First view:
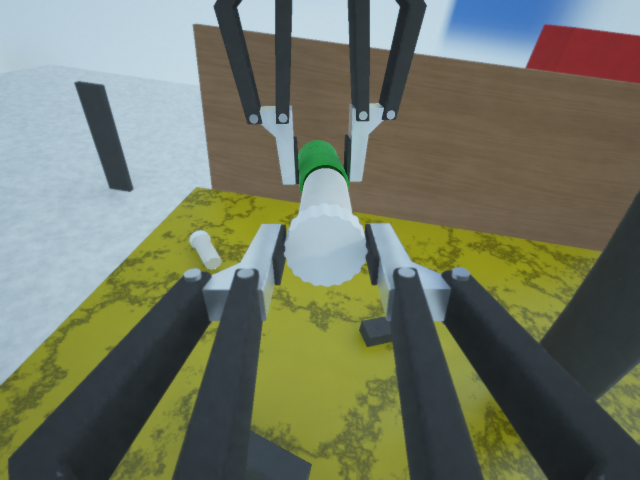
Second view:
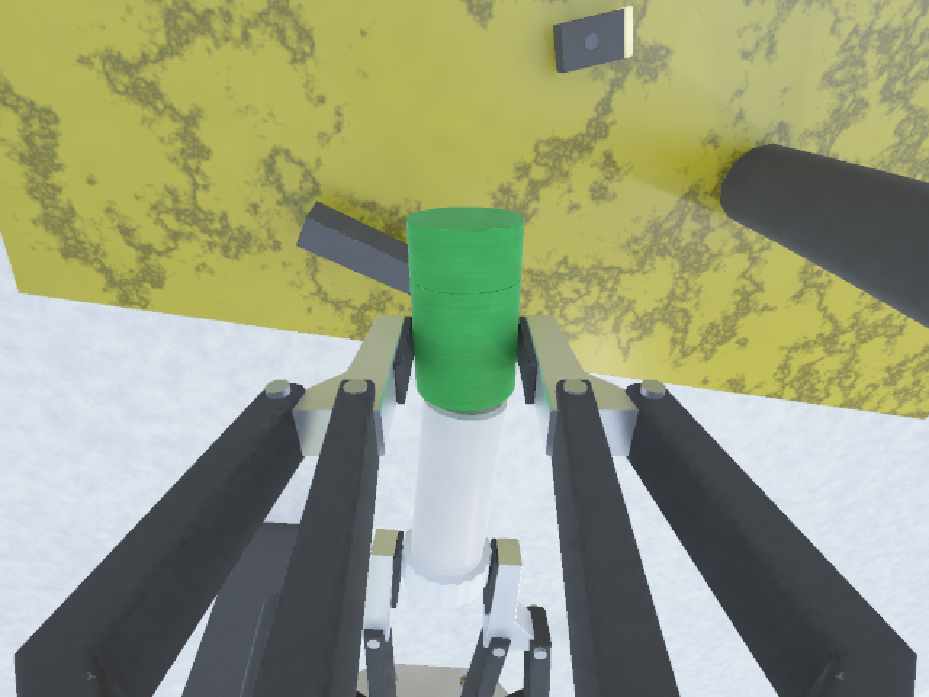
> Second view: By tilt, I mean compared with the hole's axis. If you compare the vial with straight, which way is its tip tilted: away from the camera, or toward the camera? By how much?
Away from the camera, 4 degrees

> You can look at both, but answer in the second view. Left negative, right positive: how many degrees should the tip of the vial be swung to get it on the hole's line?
-6°

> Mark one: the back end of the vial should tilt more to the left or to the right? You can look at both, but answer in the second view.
right

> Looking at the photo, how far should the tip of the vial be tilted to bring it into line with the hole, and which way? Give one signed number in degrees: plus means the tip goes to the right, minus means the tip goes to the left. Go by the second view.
-6°
